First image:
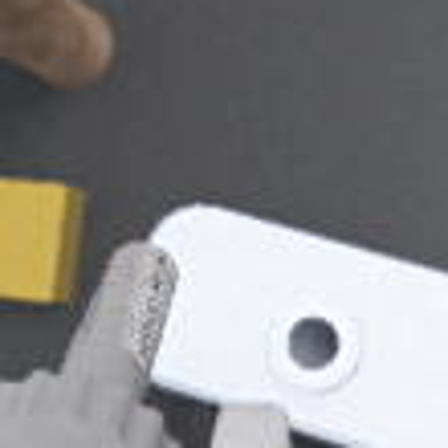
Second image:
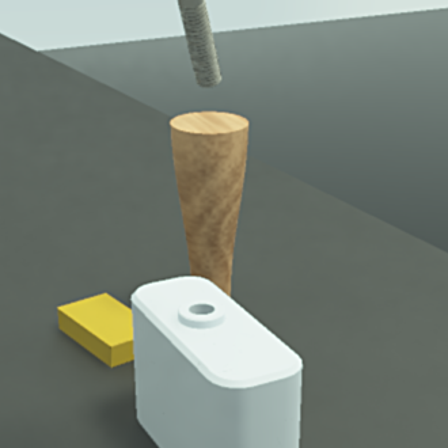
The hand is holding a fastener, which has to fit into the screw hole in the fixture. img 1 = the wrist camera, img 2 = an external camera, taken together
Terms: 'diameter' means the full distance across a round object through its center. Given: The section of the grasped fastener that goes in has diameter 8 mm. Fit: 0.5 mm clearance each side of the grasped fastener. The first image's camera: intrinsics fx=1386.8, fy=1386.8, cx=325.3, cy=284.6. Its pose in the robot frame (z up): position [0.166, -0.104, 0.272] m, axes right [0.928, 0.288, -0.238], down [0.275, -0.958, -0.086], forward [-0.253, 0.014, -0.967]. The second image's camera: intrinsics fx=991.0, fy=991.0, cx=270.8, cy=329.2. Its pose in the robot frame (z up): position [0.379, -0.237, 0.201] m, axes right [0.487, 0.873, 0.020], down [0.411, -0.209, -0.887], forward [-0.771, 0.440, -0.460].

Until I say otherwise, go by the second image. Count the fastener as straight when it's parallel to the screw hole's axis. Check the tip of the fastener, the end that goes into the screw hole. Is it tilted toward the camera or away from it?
Away from it
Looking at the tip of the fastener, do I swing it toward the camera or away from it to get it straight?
Toward
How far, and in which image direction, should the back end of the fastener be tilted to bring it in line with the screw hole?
9° to the right
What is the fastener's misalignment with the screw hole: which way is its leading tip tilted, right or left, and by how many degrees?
Right, 9 degrees
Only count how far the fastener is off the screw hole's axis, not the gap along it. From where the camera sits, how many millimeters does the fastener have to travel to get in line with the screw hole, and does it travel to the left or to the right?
3.1 mm, to the left
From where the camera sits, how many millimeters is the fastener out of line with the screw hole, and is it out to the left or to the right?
3.1 mm, to the right
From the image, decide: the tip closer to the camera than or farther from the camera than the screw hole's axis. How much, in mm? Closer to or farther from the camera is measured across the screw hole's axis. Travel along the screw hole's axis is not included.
farther, 2.8 mm
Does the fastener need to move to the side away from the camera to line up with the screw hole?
No
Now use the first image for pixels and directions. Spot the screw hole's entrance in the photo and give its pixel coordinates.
x=312, y=343
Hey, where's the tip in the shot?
x=143, y=274
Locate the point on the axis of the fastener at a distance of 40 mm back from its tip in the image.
x=83, y=436
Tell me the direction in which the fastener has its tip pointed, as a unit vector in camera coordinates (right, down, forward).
[0.00, -0.34, 0.94]
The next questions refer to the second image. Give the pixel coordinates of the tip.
x=208, y=79
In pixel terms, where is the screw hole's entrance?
x=201, y=309
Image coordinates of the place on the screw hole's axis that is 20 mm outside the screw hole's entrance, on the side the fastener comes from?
x=200, y=253
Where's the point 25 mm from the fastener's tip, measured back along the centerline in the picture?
x=193, y=10
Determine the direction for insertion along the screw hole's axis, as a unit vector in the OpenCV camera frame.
[-0.02, 0.89, 0.46]
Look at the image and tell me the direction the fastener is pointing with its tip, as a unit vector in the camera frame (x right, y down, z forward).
[0.12, 0.57, 0.81]
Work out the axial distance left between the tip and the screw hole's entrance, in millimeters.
75.5 mm
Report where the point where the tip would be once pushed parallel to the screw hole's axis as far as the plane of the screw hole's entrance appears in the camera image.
x=210, y=305
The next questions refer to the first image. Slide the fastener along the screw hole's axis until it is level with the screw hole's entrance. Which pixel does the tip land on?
x=313, y=317
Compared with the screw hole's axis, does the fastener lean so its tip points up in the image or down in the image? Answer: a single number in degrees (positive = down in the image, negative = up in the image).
-25
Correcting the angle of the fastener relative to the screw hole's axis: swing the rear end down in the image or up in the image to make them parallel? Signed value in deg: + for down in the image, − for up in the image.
-25
